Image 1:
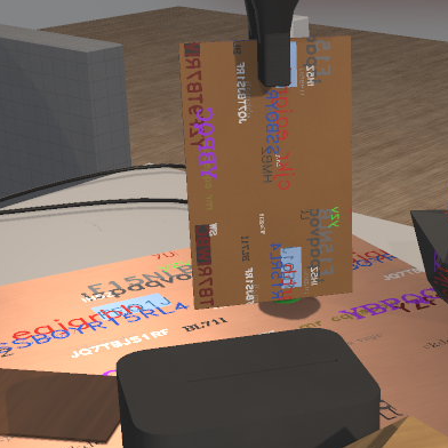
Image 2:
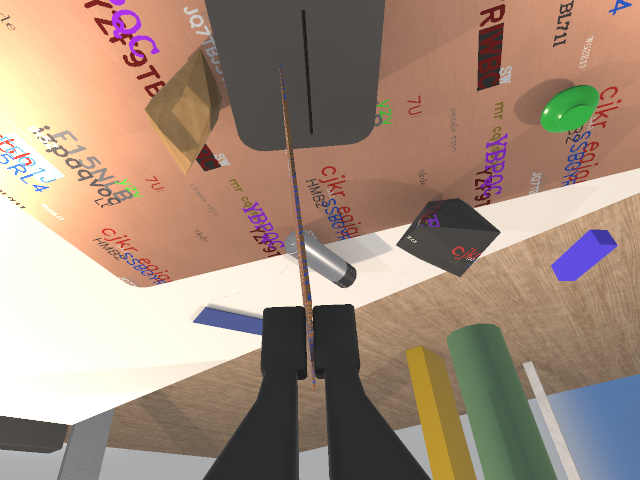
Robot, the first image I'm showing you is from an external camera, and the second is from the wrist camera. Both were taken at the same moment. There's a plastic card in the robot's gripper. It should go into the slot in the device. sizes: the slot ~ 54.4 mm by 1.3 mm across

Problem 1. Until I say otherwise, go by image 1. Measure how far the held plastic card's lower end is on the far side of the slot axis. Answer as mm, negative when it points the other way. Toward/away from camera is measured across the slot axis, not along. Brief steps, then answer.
Image 1: tip at (274, 300), slot at (263, 370)
Image 2: tip at (286, 132), slot at (308, 80)
Let g be the gap along the axis, d the offset away from image 1's camera, and s the offset to the right in image 1
s ≈ 4.6 mm
In image 1 it looks 23.1 mm out along the axis: 0.89 g + 0.45 d = 23.1
In image 2 it looks -10.1 mm across the axis (right is positive): 0.96 d - 0.28 s = -10.1
Solving: g = 30.6 mm, d = -9.2 mm
Answer: -9.2

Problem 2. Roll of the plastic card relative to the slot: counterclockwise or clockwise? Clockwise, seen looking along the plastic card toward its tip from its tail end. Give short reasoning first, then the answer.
Across its tip, its midline runs from (198, 309) to (348, 292)
Matched to the slot, that would run from (199, 310) to (347, 291)
So it's rolled about 2° clockwise
Answer: Clockwise

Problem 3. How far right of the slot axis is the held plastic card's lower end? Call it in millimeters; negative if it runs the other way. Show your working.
Tip at (274, 300), slot at (263, 370)
Gap along the axis ≈ 30.6 mm
Pushed straight in, it lands at (276, 382)
Its miss has a component of 13.2 px right
Scale that way ≈ 2.87 px/mm
Offset = 13.2 / 2.87 = 4.6 mm
Answer: 4.6

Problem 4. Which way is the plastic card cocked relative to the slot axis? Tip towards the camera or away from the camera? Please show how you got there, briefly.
Tip at (274, 300)
50 mm back along its center line: (270, 154)
If it were straight, that would be at (271, 155)
The difference has a component of 2.0 px away from the camera
At about 0.86 px/mm, that's 2.0 / 0.86 = 2.3 mm
Its tail end leans asin(2.3 / 50) = 3° that way, so its tip points towards the camera
Answer: Towards

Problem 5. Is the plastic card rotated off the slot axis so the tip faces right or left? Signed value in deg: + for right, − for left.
1
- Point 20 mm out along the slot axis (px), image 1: (261, 318)
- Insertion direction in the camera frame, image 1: [-0.01, 0.92, 0.39]
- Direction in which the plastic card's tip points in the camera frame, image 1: [0.00, 0.94, 0.35]
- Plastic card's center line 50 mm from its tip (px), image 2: (298, 238)
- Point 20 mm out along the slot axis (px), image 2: (311, 108)
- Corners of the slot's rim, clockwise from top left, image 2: (301, 13), (305, 13), (313, 132), (310, 132)
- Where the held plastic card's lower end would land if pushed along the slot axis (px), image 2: (284, 87)
